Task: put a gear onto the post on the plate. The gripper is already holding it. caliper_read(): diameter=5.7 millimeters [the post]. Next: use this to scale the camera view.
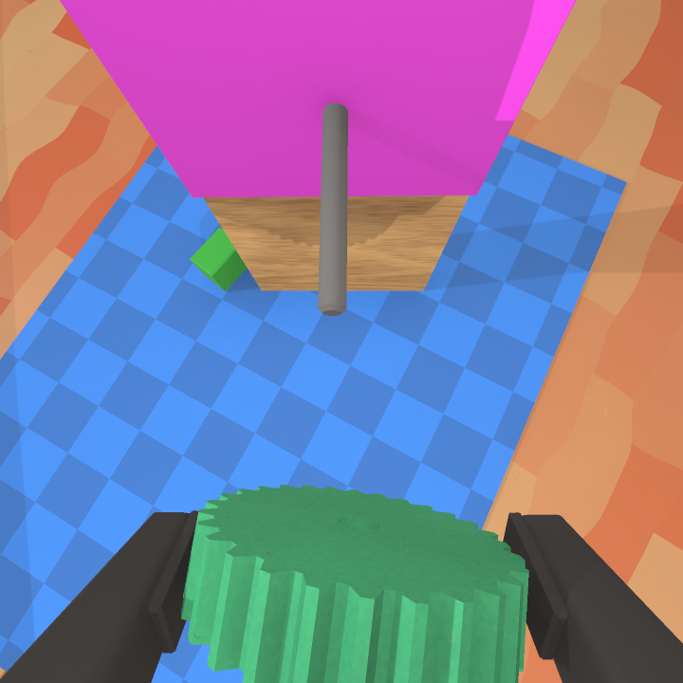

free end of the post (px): [332, 313]
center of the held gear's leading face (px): [358, 523]
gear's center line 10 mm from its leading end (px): [350, 590]
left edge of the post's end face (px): [322, 313]
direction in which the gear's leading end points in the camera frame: [0.13, -0.98, 0.16]
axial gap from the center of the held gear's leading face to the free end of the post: 37 mm
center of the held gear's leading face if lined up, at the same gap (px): [328, 514]
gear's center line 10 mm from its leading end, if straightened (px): [358, 593]
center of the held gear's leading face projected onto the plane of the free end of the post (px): [358, 302]

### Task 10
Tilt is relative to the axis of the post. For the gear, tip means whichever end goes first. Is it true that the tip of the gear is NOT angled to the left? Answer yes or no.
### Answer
yes

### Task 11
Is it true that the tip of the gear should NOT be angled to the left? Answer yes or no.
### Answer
no

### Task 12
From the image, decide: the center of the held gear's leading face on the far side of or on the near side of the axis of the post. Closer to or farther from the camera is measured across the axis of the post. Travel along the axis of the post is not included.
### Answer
near side

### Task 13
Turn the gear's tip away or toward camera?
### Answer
away

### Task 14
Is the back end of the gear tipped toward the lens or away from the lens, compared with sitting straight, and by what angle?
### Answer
Away from the lens, 5°
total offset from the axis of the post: 8 mm
